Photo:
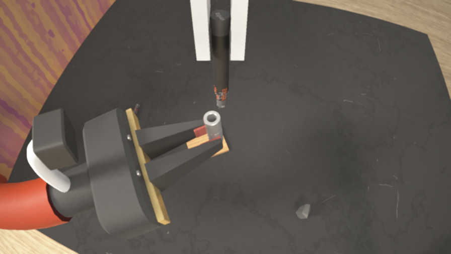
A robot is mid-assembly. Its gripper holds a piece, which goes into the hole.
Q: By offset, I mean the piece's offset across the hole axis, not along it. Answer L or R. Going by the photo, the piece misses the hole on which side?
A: R

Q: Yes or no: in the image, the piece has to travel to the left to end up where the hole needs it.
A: Yes

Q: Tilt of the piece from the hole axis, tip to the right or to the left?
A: Left

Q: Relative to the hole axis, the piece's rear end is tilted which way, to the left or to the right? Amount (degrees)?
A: 4° right

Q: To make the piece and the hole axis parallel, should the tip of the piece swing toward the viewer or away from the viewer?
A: Away
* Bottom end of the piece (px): [221, 104]
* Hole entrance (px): [211, 117]
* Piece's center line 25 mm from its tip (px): [221, 81]
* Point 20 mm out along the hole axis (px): [208, 103]
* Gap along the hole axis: 18 mm
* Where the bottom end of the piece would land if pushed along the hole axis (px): [223, 116]
